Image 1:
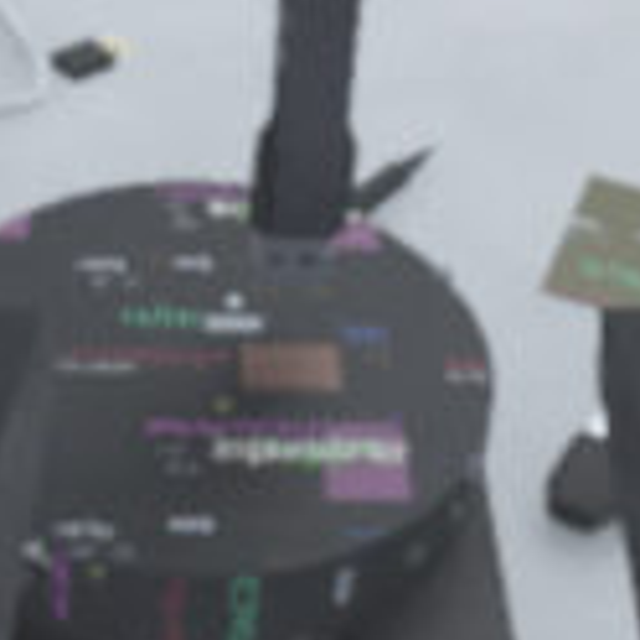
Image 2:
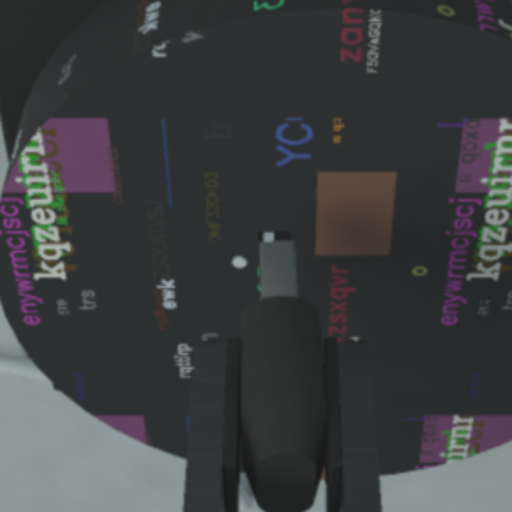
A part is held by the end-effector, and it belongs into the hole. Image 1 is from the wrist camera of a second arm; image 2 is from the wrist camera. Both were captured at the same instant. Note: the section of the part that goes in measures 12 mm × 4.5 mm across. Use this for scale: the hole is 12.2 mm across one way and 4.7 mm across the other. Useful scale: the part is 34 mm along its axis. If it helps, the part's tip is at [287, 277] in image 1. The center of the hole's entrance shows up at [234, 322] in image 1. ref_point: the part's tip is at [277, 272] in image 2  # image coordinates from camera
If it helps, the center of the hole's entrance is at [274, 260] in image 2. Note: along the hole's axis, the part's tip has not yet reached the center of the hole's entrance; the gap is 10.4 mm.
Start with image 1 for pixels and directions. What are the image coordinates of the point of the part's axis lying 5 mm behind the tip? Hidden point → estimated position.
[291, 254]

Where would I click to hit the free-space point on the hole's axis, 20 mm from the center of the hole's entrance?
[241, 227]

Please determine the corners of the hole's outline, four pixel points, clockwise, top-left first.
[198, 312], [269, 314], [270, 331], [198, 329]

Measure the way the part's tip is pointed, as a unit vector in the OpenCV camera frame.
[-0.13, 0.80, 0.58]

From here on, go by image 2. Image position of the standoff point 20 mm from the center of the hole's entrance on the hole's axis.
[274, 370]

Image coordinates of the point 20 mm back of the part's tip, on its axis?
[282, 389]

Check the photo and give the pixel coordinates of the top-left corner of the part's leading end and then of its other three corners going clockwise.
[260, 240], [294, 239], [294, 304], [261, 304]

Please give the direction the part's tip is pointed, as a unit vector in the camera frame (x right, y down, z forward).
[-0.03, -0.62, 0.79]

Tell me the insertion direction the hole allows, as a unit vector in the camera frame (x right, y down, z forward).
[0.00, -0.65, 0.76]

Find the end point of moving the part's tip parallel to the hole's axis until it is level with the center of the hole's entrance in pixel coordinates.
[277, 218]

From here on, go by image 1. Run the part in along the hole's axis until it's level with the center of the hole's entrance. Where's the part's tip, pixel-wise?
[283, 325]

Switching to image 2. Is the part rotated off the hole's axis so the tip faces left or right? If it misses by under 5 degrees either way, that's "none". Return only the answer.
none

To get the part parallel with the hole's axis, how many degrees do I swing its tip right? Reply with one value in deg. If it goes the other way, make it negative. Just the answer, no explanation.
2

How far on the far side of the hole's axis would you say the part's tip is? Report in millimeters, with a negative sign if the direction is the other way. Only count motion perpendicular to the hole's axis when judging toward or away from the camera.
-8.5

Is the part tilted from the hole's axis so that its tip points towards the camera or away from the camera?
Away

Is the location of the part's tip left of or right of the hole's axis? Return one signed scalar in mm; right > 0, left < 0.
0.4

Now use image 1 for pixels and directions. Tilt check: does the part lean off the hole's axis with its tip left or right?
Left
